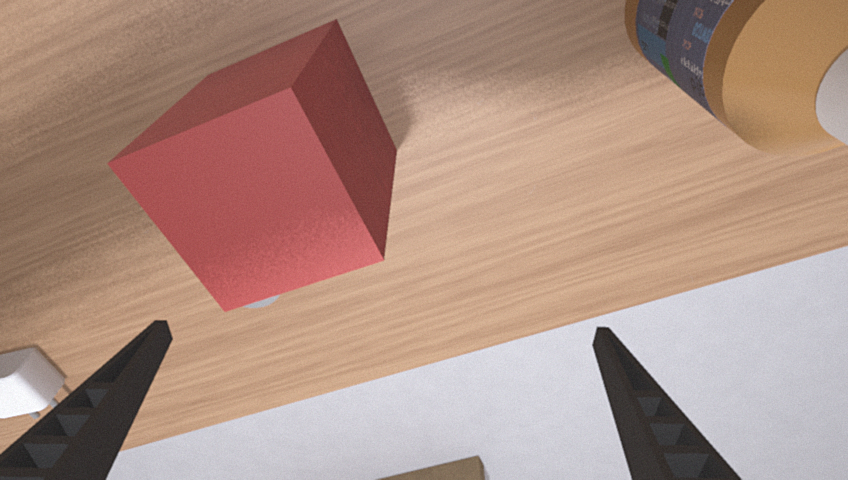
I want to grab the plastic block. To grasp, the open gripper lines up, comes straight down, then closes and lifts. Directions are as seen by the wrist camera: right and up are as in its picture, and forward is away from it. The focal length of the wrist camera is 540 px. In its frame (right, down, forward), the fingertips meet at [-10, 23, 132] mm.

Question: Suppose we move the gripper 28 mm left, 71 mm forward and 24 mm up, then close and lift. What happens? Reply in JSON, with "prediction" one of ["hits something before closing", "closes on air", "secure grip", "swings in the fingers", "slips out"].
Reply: {"prediction": "slips out"}
